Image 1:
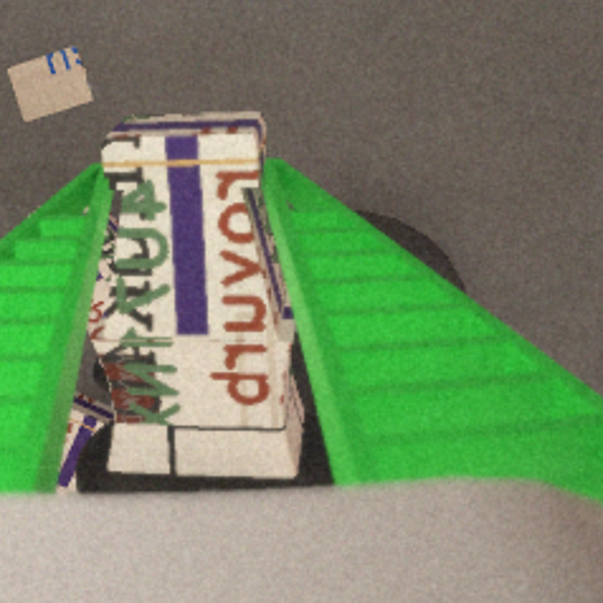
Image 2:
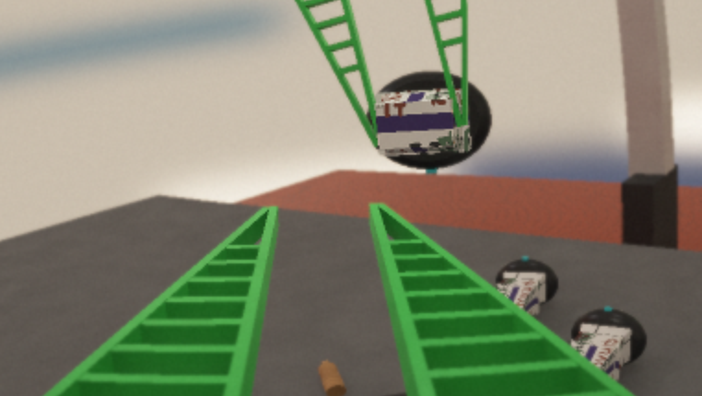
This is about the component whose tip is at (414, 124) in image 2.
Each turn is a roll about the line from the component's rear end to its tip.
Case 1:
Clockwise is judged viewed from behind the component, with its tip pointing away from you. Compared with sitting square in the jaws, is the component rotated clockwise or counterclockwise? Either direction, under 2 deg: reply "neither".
Counterclockwise
